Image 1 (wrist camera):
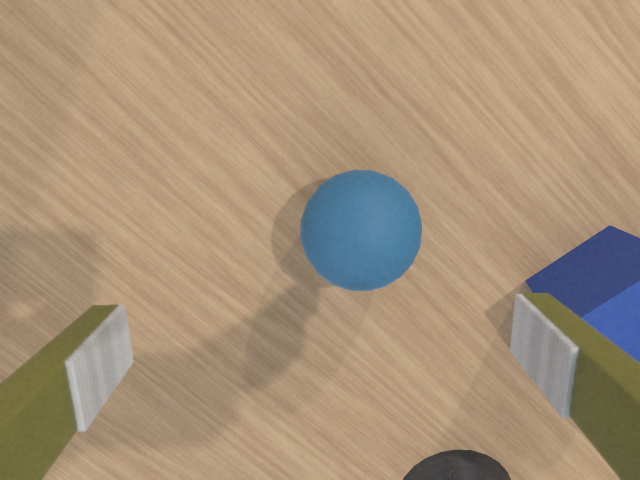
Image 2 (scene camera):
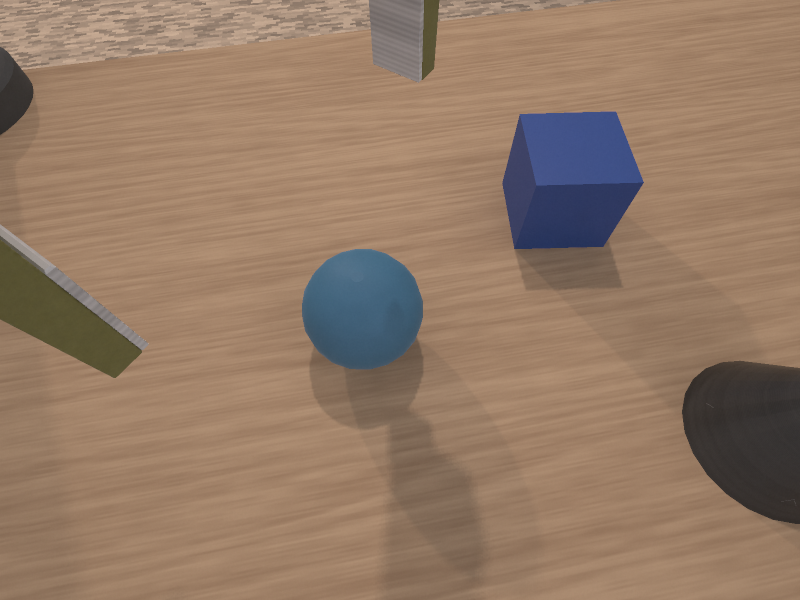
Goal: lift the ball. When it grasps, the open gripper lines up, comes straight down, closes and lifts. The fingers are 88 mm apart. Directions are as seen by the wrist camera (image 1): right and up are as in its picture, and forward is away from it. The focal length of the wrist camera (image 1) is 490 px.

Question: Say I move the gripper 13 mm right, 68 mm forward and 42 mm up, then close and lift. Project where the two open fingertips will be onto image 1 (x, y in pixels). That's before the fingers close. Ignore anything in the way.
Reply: (236, 183) and (474, 177)

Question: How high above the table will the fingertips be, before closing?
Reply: 34 mm

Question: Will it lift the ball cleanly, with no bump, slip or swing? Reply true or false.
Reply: false

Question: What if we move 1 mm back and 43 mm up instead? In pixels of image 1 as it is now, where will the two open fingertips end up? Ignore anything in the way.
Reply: (128, 144) and (513, 134)

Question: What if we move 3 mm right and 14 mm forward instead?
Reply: (161, 323) and (500, 313)

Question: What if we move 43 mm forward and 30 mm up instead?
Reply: (182, 212) and (458, 205)
